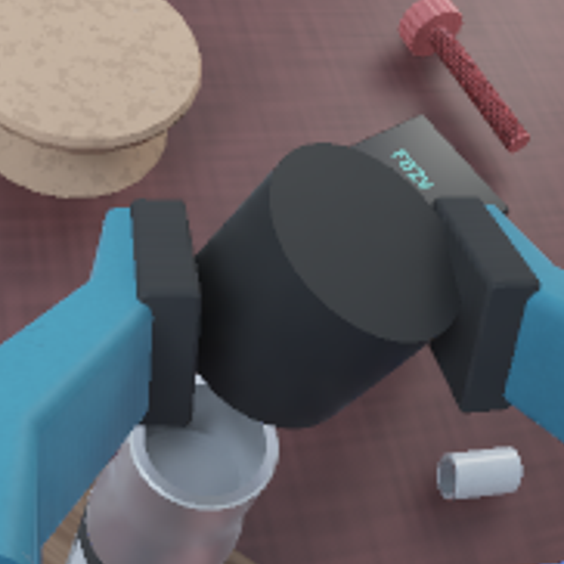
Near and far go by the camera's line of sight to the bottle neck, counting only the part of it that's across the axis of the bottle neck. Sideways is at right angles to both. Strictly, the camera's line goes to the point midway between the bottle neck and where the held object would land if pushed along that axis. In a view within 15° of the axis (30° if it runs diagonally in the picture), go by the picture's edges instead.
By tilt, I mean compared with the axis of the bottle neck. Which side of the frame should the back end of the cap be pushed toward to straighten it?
Left

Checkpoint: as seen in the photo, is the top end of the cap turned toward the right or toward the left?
right

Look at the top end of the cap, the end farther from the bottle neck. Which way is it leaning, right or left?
Right

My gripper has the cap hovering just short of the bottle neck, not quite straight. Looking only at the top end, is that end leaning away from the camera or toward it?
Away from the camera.

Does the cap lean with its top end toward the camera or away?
away

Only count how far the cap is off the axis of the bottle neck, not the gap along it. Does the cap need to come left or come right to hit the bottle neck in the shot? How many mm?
Left, 0.9 mm
